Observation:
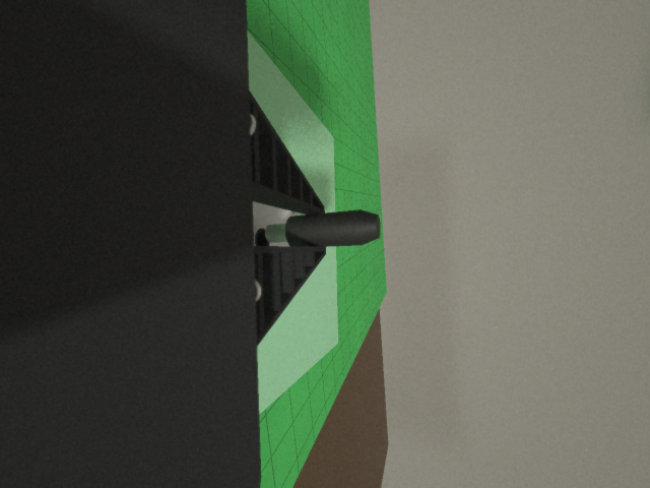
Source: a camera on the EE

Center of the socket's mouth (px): [262, 240]
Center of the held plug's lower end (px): [267, 233]
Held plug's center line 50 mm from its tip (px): [369, 226]
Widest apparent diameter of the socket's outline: 19 px
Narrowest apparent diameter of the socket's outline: 11 px
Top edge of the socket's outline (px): [261, 231]
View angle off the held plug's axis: 56.4°
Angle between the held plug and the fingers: 90.0°
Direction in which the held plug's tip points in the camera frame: [-0.92, 0.04, 0.39]
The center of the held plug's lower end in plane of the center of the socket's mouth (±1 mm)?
No
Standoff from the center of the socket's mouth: 3 mm
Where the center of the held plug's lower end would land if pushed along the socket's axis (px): [262, 234]
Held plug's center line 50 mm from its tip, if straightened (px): [369, 226]
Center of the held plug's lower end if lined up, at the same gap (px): [268, 240]
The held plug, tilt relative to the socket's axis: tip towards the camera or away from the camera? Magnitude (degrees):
0.0°
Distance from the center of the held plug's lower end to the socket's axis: 3 mm
